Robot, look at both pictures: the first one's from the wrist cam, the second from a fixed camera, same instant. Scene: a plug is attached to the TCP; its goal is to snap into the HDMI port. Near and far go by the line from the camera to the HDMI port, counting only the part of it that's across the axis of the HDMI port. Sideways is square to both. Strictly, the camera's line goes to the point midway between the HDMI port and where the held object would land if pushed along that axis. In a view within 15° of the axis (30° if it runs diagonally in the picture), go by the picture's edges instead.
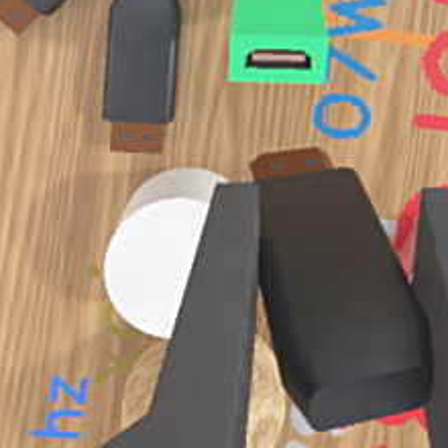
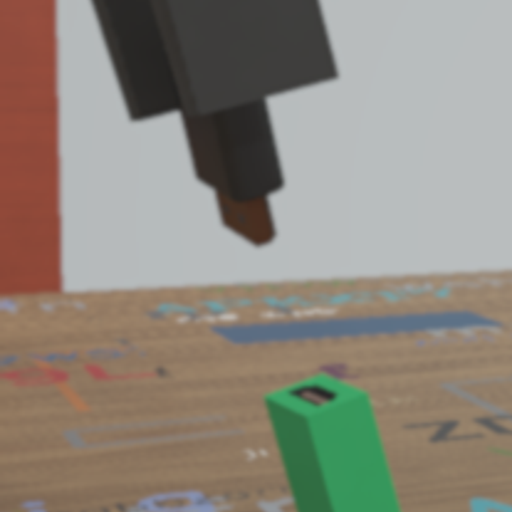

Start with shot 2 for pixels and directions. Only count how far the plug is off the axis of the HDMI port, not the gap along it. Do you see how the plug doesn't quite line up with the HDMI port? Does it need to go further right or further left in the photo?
It needs to go further right.

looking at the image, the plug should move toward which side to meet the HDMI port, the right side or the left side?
the right side

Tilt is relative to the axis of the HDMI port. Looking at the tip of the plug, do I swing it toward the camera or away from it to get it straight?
Toward

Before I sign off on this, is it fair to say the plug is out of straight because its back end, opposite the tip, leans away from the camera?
No

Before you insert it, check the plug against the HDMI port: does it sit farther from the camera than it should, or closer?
Closer

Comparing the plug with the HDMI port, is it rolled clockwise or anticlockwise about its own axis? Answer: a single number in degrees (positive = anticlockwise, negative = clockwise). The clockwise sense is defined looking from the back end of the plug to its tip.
2

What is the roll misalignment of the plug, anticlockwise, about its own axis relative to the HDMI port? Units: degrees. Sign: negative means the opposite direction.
2

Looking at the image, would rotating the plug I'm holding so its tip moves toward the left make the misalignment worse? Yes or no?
Yes

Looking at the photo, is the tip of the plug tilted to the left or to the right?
To the left.
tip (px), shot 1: (288, 160)
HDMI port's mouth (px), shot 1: (278, 59)
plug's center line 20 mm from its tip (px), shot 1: (318, 242)
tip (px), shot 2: (252, 232)
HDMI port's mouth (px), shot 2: (314, 394)
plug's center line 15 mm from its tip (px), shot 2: (232, 149)
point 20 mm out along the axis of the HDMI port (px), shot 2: (284, 286)
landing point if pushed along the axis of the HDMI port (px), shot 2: (300, 402)
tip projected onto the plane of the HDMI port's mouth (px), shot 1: (284, 72)

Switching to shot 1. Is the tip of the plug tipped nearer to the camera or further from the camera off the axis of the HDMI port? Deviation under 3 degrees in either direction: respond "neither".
neither
